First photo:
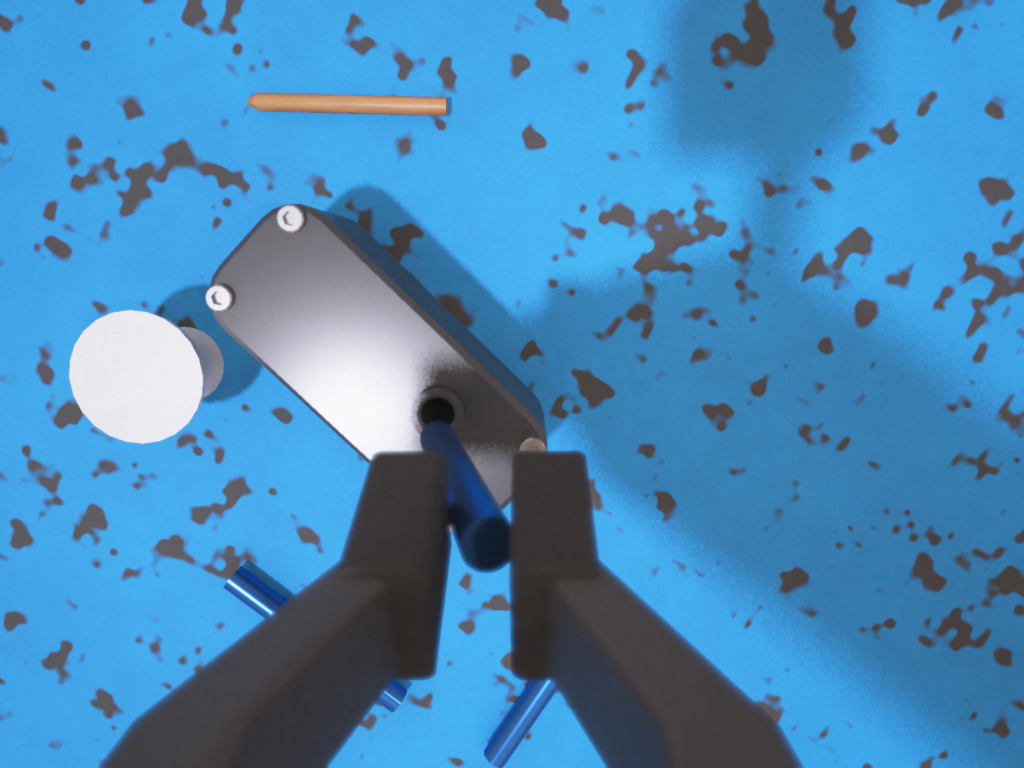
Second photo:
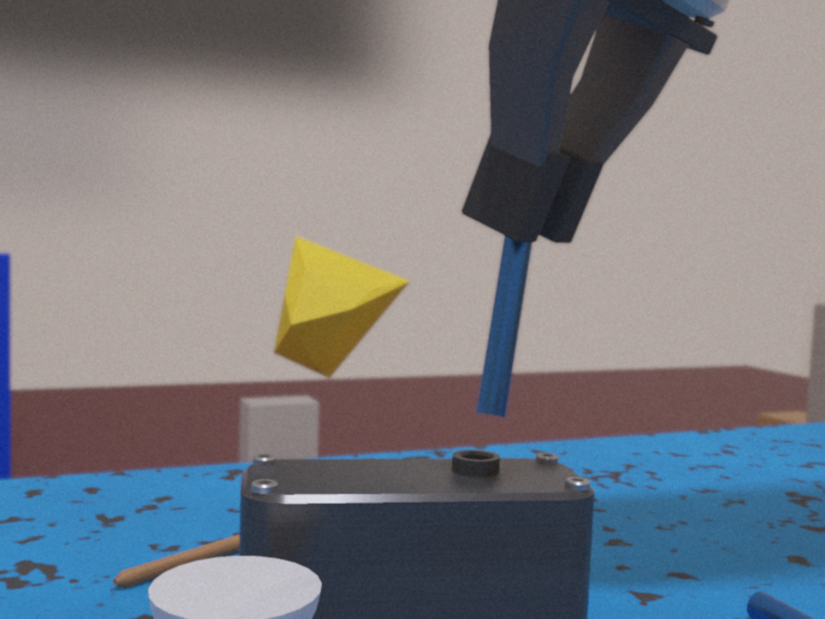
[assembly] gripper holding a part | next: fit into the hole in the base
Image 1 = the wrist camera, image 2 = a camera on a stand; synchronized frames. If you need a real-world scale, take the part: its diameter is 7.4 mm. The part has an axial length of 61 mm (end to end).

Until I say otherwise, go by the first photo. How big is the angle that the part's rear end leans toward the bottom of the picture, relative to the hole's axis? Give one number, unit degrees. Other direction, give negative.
0
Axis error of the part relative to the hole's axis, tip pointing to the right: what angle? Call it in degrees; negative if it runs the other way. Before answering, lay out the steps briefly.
Tip at x=437, y=438
50 mm back along its center line: x=475, y=516
If it were straight, that would be at x=393, y=521
The difference has a component of 80.3 px to the right
At about 7.12 px/mm, that's 80.3 / 7.12 = 11.3 mm
Its rear end leans asin(11.3 / 50) = 13° that way, so its tip points to the left
Answer: -13
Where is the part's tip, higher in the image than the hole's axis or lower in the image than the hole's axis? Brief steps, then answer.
Tip at x=437, y=438, hole at x=437, y=414
Gap along the axis ≈ 10.6 mm
Pushed straight in, it lands at x=443, y=427
Its miss has a component of 12.8 px toward the bottom of the picture
Scale that way ≈ 4.38 px/mm
Offset = 12.8 / 4.38 = 2.9 mm
Answer: lower
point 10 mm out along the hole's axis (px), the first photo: x=431, y=424
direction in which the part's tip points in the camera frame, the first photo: [-0.21, -0.15, 0.97]
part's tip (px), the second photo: x=490, y=414
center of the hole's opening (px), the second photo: x=476, y=455
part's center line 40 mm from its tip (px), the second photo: x=515, y=259
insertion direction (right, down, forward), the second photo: [-0.04, 1.00, 0.08]
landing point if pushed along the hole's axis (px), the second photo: x=488, y=456
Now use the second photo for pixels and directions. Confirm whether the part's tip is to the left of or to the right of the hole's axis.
right
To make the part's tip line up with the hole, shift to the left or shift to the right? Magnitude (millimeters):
left, 3.2 mm
